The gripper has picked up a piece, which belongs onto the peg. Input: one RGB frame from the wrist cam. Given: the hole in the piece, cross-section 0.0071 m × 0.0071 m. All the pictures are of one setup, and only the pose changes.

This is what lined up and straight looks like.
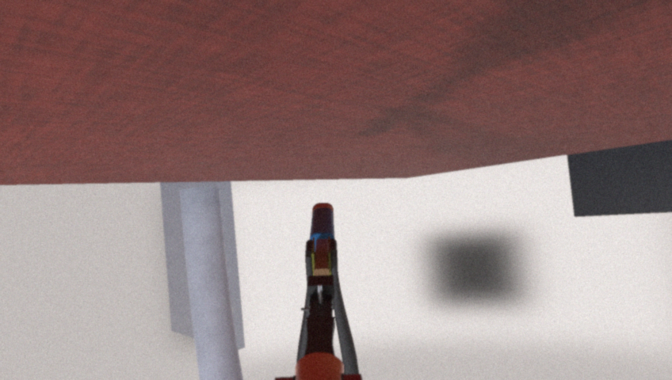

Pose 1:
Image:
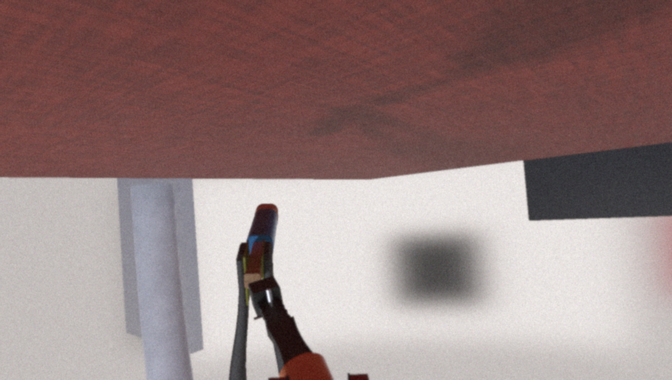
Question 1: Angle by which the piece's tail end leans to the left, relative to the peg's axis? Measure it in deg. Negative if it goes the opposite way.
-17
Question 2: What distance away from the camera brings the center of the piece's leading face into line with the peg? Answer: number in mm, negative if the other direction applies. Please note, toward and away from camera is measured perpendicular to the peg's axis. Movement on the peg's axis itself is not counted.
-0.3
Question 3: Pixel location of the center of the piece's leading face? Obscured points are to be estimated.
[263, 290]

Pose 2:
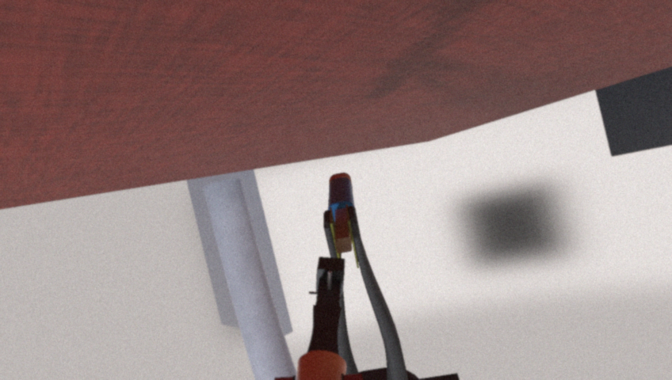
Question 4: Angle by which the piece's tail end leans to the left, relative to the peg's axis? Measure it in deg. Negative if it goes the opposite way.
3
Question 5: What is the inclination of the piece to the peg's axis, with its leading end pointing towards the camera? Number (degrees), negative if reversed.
5
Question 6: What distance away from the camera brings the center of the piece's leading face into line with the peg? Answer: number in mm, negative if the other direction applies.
-7.6
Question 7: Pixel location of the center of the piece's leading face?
[331, 268]

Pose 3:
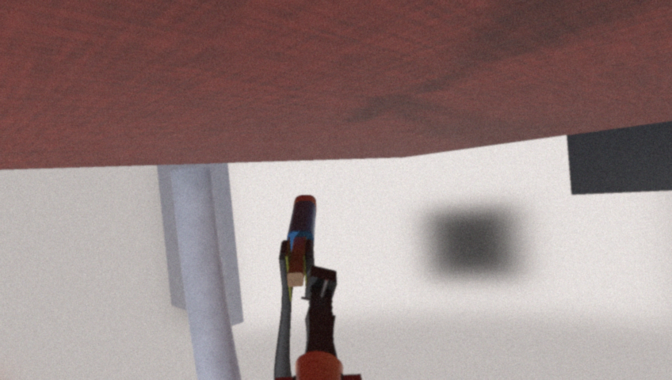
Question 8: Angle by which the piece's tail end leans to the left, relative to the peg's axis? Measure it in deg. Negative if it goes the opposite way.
0
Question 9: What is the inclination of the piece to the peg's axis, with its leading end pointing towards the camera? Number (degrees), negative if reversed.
0
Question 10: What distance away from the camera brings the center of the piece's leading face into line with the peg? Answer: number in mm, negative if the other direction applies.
3.3
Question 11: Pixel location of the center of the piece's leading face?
[321, 278]

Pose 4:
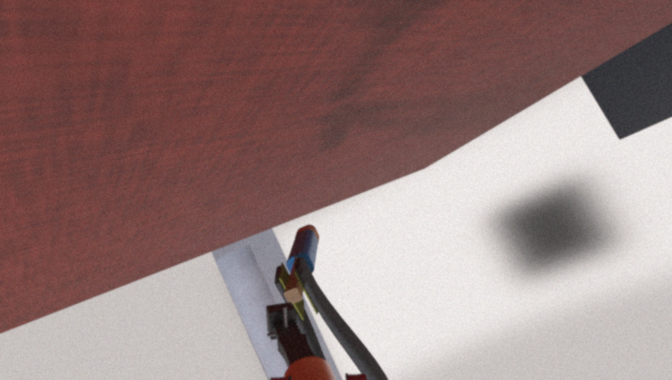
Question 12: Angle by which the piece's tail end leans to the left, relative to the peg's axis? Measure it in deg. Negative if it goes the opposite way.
-15
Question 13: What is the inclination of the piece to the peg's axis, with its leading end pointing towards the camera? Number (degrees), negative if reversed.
-12
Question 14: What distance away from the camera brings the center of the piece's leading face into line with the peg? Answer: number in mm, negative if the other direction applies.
-2.8
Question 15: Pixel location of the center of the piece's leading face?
[279, 316]

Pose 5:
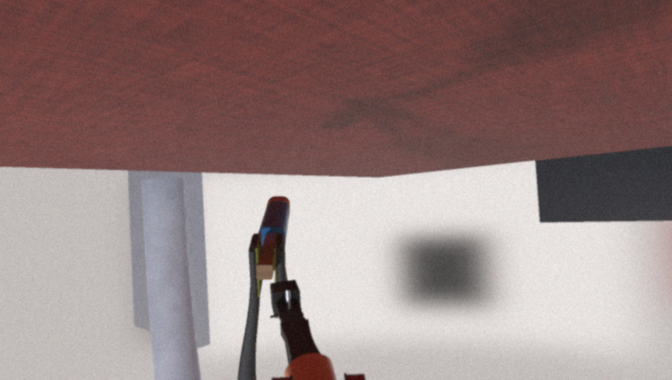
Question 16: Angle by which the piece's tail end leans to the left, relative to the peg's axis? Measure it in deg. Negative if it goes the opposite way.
-11
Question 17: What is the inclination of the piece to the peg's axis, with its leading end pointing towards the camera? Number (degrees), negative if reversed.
-4
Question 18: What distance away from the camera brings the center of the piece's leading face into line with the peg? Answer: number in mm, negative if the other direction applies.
-7.0
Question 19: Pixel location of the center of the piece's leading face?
[283, 292]

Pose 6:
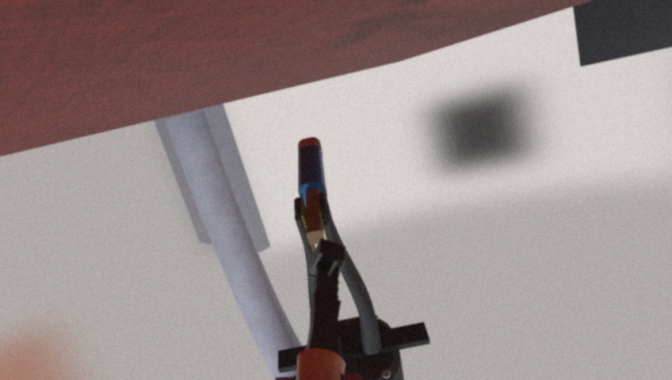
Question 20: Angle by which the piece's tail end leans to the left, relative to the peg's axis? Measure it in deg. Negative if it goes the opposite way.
6
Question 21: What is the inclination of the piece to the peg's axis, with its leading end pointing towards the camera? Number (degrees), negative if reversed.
0
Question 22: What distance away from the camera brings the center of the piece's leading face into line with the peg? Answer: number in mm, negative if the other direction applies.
-0.5
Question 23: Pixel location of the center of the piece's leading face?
[328, 251]

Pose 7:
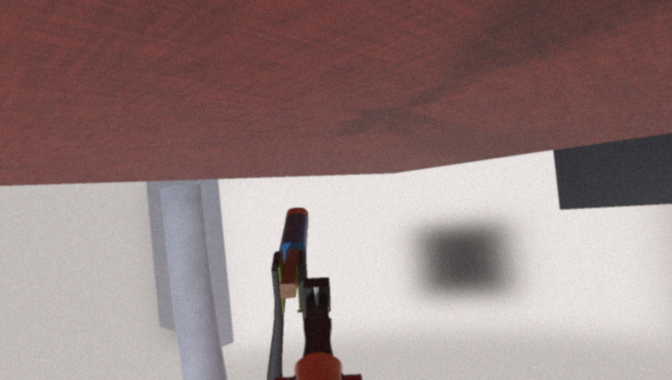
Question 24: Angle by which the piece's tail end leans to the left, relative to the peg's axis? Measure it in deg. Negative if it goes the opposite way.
0
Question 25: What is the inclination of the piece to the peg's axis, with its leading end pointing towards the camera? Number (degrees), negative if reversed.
-2
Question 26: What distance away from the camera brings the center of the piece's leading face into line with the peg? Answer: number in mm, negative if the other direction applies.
1.8
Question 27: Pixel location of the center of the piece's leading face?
[316, 289]
